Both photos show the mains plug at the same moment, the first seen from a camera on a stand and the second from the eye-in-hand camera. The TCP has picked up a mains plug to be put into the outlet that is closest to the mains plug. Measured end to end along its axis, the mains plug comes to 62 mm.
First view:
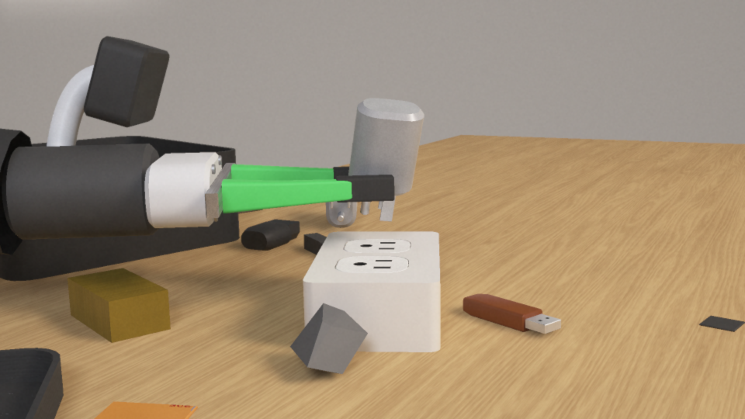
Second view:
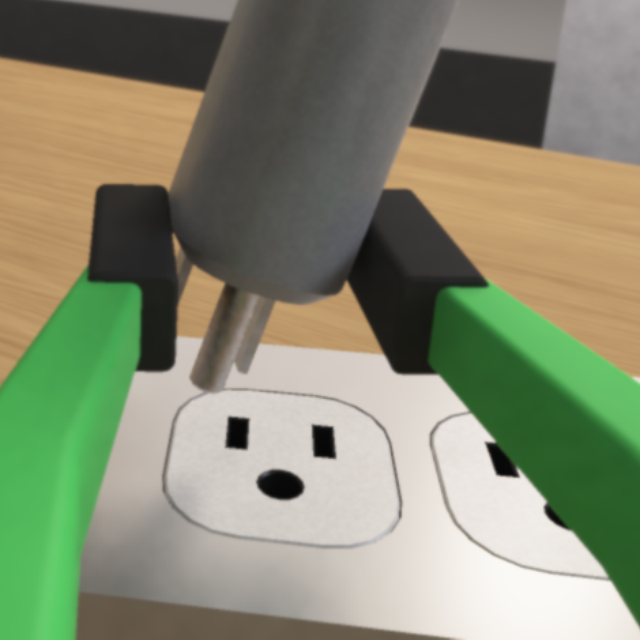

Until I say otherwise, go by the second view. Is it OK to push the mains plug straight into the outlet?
No. Tilt the mains plug's rear end 17 deg to the left and 10 deg nearer to the camera, pivoting on its tip. Roll it 9 deg clockwise, as seen from its rear end. Move the mains plug 12 mm to the right and 2 mm further from the camera. Then guide it straight in.
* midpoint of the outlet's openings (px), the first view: [377, 245]
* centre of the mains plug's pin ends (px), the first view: [375, 214]
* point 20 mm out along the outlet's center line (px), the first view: [376, 208]
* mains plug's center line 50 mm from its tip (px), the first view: [388, 128]
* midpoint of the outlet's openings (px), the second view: [280, 458]
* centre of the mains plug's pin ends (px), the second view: [200, 367]
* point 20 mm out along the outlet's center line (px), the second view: [290, 334]
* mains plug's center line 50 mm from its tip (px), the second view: [331, 23]
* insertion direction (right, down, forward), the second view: [-0.03, 0.95, 0.31]
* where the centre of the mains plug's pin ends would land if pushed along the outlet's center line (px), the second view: [196, 456]
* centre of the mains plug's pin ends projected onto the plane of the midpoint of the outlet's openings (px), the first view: [375, 240]
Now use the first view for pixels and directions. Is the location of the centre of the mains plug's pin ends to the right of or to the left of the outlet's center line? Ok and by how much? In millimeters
left, 1 mm
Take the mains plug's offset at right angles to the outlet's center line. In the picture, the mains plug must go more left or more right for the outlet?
More right
